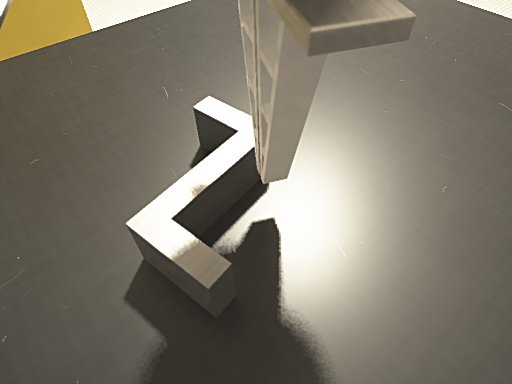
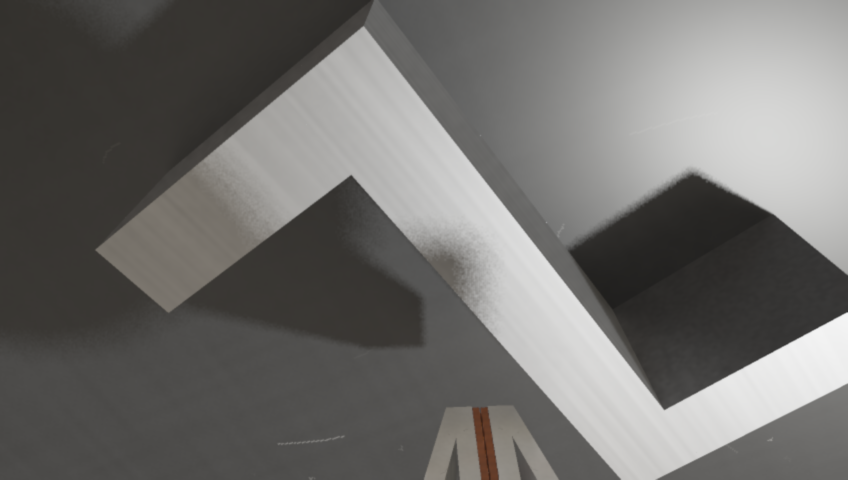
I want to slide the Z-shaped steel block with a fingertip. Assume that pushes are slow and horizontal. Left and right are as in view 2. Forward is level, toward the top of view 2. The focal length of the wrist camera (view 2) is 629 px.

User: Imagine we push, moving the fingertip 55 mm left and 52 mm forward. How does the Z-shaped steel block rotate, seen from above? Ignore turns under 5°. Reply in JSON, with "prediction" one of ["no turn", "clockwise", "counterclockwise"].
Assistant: {"prediction": "clockwise"}
